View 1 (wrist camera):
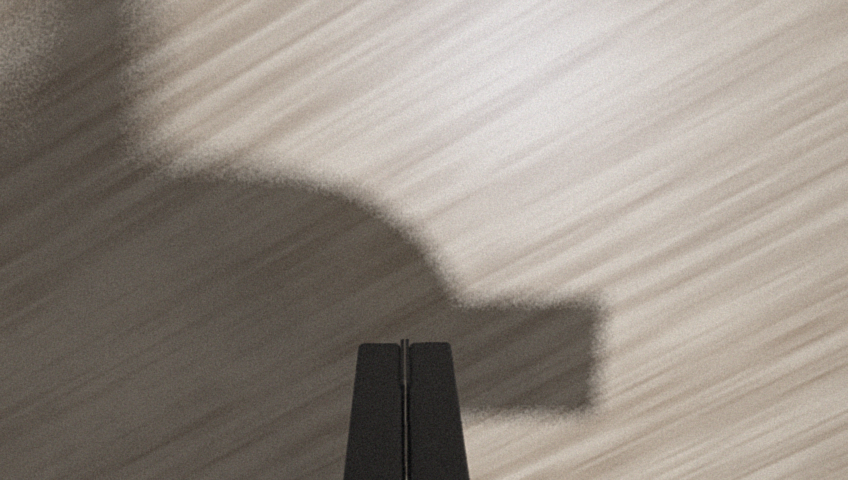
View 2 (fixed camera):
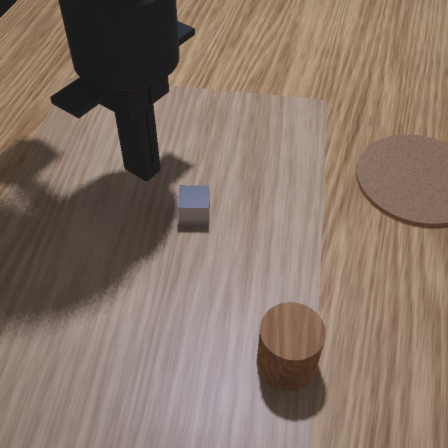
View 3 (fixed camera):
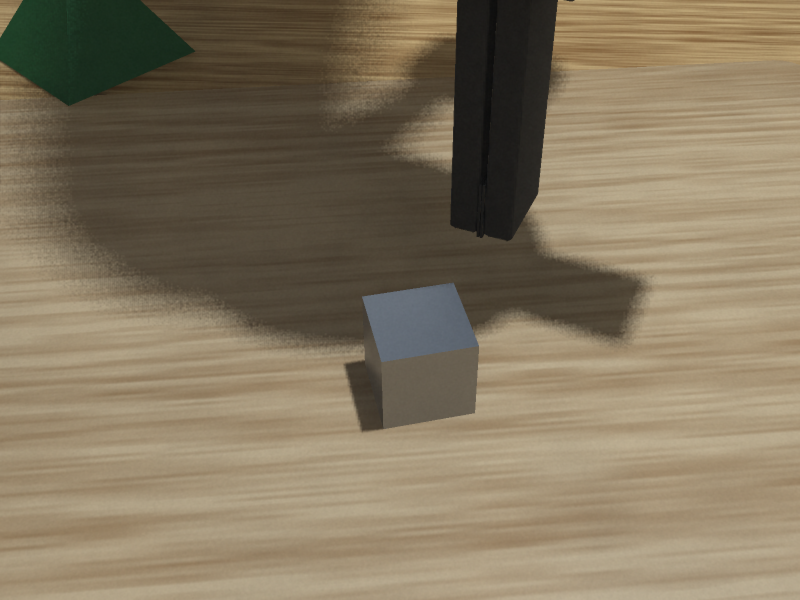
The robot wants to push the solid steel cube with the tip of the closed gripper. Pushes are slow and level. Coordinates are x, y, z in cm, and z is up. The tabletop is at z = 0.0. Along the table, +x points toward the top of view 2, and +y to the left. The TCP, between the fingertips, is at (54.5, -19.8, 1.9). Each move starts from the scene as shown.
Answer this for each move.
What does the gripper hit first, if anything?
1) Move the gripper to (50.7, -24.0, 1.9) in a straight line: The solid steel cube
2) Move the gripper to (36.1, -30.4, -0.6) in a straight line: The solid steel cube
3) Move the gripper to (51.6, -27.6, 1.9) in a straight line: The solid steel cube
